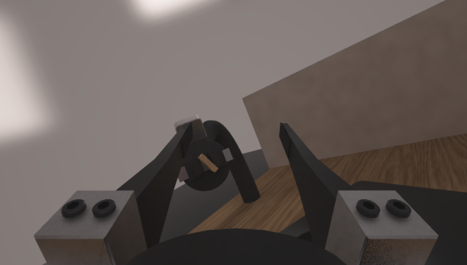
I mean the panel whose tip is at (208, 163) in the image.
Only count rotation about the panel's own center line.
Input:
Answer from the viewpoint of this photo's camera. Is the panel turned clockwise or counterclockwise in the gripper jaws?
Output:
counterclockwise
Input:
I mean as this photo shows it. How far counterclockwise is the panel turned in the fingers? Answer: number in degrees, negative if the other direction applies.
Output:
25
